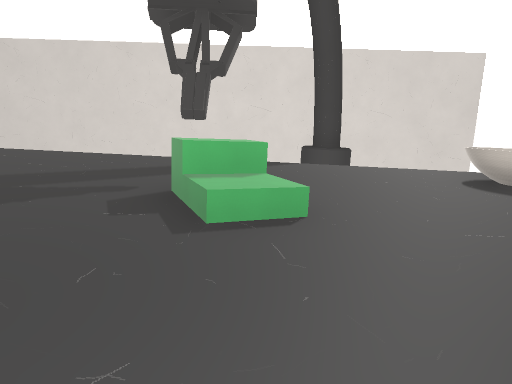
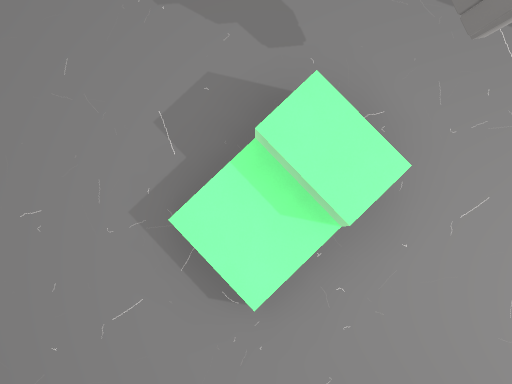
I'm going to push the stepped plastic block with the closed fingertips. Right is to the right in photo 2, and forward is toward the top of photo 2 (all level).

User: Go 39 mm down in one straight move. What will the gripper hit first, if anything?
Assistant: Nothing
